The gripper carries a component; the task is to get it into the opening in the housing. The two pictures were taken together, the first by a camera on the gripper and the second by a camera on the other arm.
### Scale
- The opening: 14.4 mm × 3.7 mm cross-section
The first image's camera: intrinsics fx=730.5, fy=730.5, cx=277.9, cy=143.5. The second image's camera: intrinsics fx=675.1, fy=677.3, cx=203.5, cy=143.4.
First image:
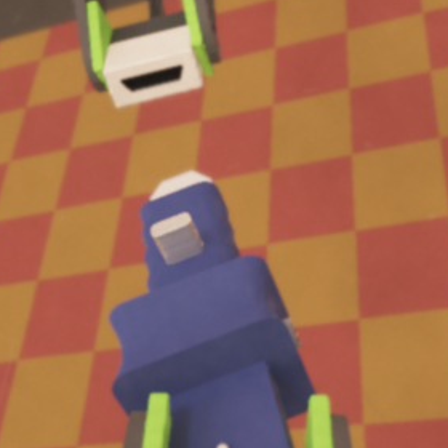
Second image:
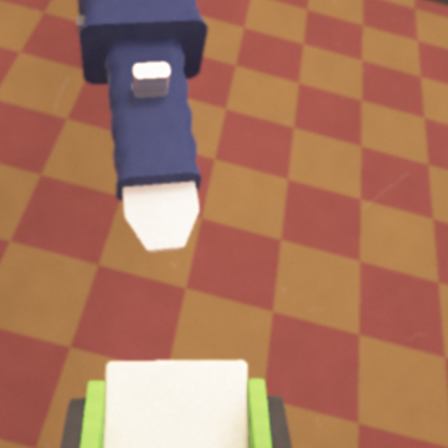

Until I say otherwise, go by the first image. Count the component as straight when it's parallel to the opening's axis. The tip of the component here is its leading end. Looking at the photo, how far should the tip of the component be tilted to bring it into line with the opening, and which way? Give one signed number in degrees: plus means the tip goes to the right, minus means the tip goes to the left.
6.4°

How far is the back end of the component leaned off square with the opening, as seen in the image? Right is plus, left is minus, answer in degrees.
6.4°

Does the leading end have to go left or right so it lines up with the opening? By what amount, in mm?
Left, 6.4 mm

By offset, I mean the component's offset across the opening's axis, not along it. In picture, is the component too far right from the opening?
Yes

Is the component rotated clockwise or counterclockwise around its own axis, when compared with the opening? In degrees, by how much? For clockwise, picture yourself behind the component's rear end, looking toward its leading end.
Counterclockwise, 4.1°

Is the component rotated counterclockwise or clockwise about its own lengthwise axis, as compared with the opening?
Counterclockwise

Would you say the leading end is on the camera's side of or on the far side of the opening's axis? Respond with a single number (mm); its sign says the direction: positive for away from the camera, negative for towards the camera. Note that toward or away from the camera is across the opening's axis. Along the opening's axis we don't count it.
+11.4

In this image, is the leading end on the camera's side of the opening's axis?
No

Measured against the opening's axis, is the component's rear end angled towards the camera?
Yes

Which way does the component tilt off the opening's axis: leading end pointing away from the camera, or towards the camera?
Away
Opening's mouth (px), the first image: (153, 79)
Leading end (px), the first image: (178, 179)
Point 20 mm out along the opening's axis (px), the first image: (149, 125)
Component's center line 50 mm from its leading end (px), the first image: (212, 357)
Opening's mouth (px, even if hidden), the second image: (176, 366)
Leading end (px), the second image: (165, 249)
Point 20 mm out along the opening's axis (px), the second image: (177, 240)
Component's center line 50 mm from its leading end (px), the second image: (140, 28)
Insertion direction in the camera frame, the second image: [0.01, 0.89, -0.45]
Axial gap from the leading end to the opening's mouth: 22.7 mm
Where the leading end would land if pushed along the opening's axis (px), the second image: (163, 378)
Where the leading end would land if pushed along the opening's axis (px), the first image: (179, 123)

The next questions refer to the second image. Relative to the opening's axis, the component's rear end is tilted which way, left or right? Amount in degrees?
Left, 6.8°

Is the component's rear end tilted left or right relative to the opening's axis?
Left
